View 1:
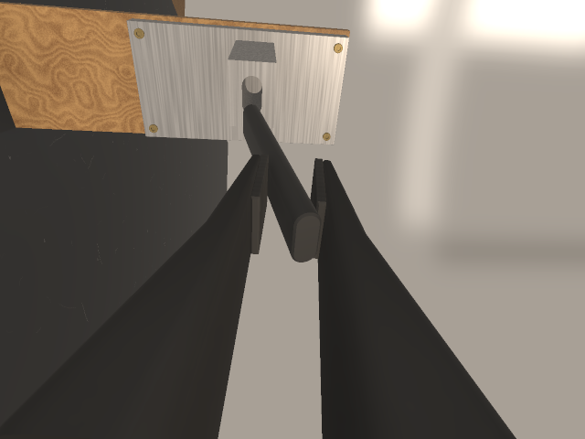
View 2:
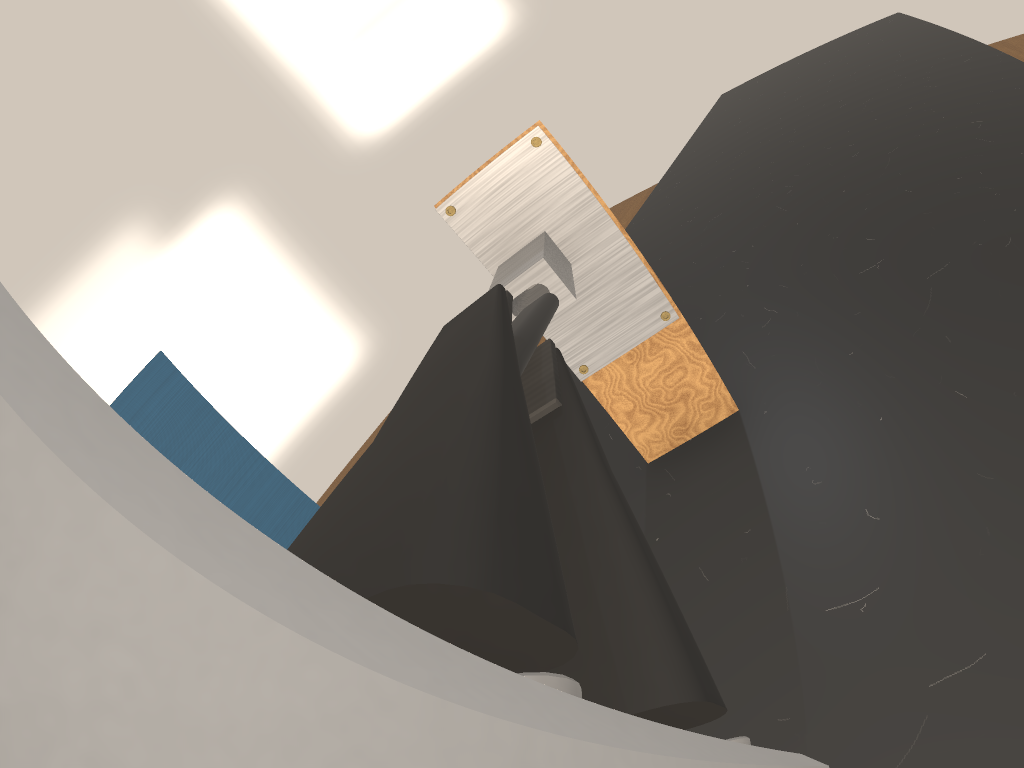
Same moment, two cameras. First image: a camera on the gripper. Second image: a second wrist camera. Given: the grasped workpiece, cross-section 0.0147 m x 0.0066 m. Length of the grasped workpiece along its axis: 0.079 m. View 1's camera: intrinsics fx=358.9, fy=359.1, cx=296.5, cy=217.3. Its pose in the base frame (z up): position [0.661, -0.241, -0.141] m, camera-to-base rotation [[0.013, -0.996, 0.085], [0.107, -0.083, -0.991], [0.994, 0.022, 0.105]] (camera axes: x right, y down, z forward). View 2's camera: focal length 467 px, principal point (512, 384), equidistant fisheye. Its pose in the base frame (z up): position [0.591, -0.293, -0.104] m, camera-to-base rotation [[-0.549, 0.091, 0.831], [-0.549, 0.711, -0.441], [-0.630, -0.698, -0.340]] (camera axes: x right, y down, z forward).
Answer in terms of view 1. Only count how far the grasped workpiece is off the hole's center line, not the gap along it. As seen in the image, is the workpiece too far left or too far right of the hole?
Too far right
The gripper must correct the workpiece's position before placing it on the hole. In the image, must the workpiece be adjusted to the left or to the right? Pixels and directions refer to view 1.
To the left
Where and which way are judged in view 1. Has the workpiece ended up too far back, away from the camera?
Yes
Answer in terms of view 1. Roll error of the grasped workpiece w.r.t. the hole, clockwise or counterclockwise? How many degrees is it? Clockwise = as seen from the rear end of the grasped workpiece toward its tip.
0°
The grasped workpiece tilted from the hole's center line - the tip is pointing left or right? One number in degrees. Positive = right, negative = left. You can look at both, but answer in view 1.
-11
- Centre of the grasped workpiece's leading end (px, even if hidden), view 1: (251, 122)
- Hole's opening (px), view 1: (252, 95)
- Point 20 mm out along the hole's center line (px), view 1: (250, 110)
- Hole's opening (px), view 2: (529, 301)
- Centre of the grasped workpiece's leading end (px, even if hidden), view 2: (539, 309)
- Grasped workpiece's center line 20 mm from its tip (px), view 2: (530, 322)
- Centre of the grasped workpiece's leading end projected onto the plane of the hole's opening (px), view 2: (540, 292)
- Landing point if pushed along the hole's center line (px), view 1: (252, 108)
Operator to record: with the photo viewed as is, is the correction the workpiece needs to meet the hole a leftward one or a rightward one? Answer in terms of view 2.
Leftward
